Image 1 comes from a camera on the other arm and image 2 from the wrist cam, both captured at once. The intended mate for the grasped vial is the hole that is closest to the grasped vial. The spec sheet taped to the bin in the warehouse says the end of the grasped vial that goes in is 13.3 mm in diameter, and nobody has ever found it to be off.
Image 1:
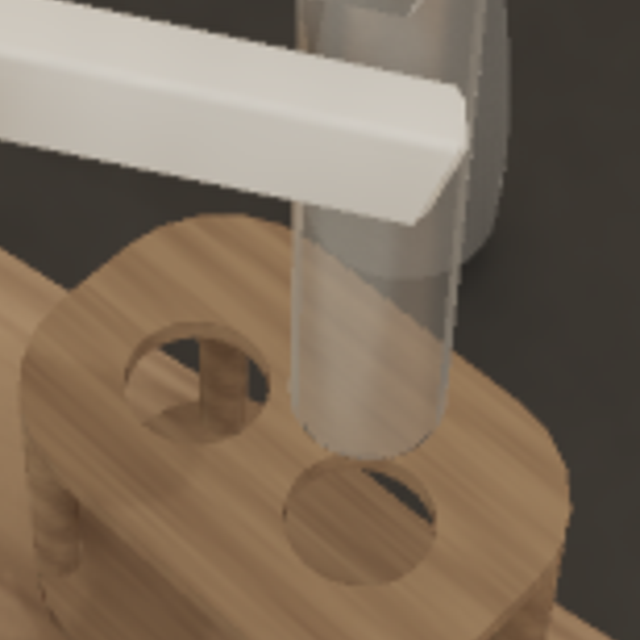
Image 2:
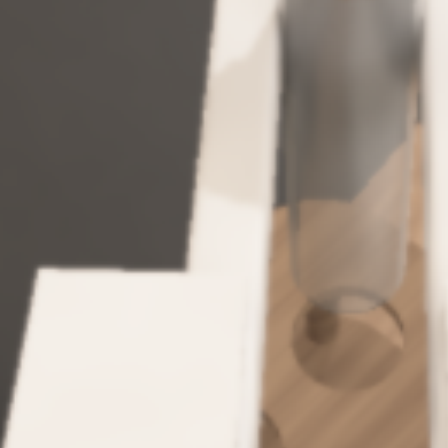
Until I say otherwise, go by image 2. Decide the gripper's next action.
It's lined up and straight, so push it straight in.
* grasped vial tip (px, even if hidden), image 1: (367, 399)
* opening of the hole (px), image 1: (359, 518)
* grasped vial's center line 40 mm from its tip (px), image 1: (384, 103)
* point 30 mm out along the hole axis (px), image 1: (372, 331)
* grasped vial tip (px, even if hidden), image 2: (347, 264)
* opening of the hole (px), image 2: (347, 337)
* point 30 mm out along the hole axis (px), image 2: (350, 219)
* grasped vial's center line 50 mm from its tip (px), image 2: (351, 20)
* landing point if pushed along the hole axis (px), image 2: (346, 337)
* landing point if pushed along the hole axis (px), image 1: (359, 516)
